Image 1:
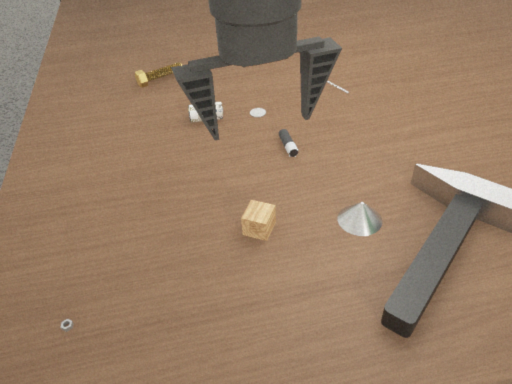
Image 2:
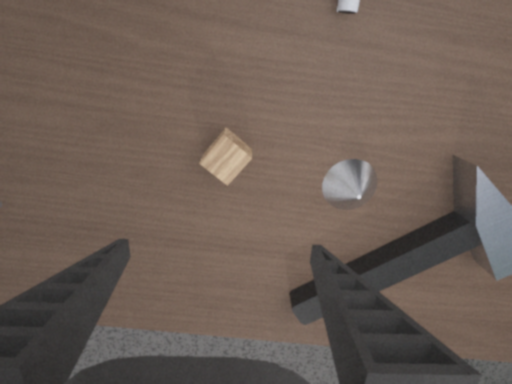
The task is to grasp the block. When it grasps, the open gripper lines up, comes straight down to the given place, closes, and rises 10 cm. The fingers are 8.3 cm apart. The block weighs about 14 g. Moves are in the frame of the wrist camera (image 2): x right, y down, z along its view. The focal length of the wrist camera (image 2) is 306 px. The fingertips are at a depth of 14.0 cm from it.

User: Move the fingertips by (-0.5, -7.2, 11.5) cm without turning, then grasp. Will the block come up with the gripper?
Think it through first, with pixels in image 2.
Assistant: Open fingertips: (180, 135) and (280, 139)
Their height above the table: 0.6 cm
Way in: clear.
The fingers overlap it by 2.1 cm from their tips.
They meet a corner or a slope.
That's too steep for friction to hold.
Answer: No.
